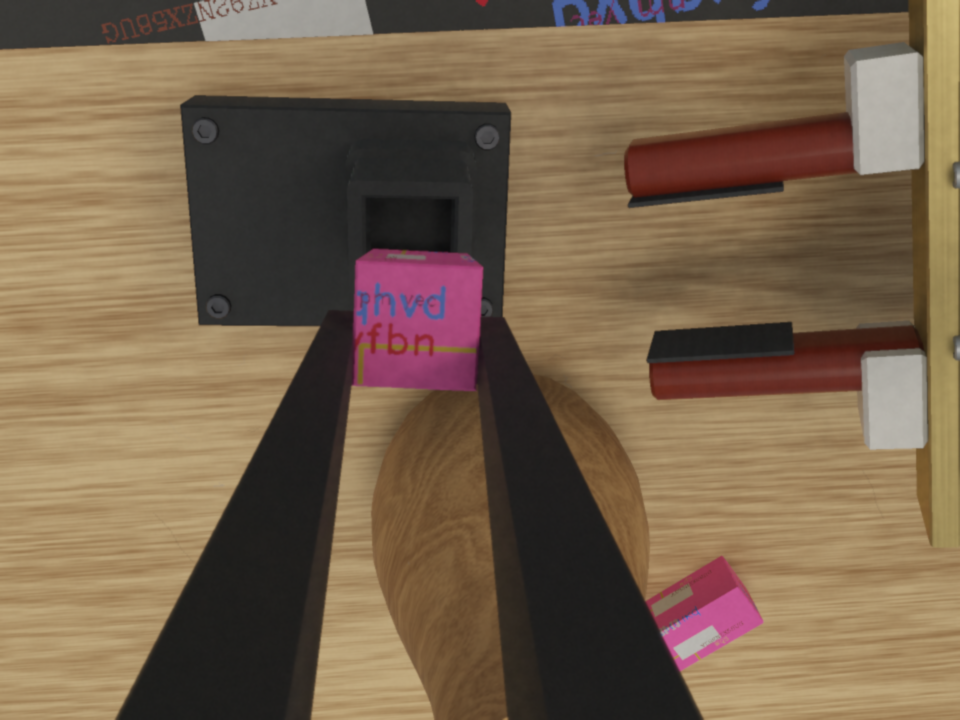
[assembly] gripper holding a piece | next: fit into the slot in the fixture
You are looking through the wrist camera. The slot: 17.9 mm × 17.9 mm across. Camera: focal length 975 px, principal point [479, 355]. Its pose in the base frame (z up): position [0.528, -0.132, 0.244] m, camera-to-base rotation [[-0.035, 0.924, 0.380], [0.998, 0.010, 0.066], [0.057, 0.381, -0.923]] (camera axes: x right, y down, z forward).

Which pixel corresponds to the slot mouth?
[410, 242]
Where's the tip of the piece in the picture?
[418, 297]
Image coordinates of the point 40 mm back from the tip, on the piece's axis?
[417, 323]
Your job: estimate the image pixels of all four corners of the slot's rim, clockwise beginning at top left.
[365, 198], [455, 199], [453, 285], [366, 284]
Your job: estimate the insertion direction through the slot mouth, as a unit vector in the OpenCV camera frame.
[-0.06, -0.38, 0.92]
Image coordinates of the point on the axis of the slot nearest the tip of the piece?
[408, 297]
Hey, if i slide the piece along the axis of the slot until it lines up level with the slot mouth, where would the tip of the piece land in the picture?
[418, 243]
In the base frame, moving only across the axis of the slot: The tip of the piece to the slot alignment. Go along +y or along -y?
-y
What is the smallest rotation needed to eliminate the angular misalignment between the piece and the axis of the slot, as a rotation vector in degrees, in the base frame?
[0, 14, 0]
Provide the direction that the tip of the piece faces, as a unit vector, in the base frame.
[0.25, 0.01, -0.97]
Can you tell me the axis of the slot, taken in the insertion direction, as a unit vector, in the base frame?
[0.00, 0.00, -1.00]
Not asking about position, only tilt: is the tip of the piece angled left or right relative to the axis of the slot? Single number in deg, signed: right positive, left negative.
0
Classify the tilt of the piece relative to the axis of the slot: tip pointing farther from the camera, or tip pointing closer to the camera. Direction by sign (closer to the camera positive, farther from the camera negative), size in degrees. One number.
-14
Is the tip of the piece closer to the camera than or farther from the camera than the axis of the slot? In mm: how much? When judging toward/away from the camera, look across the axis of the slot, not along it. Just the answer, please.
0 mm
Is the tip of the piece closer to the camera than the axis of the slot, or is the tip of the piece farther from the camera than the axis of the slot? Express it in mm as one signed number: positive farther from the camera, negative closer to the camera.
0
